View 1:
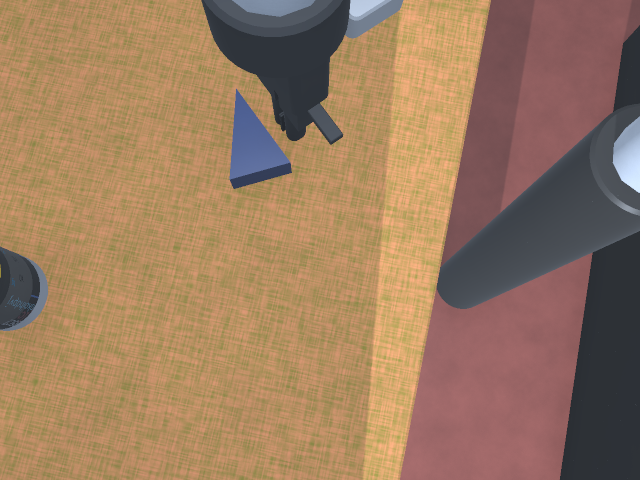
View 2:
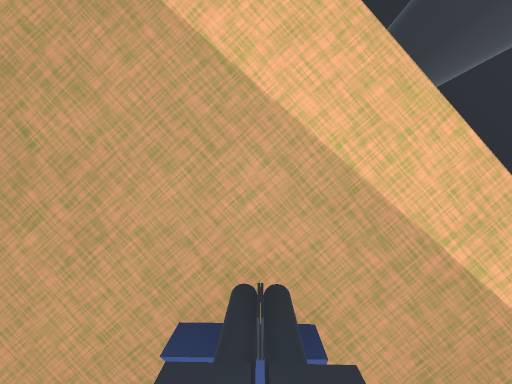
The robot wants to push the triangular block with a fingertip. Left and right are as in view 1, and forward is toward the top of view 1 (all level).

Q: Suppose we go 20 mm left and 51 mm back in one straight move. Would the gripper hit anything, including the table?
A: Yes
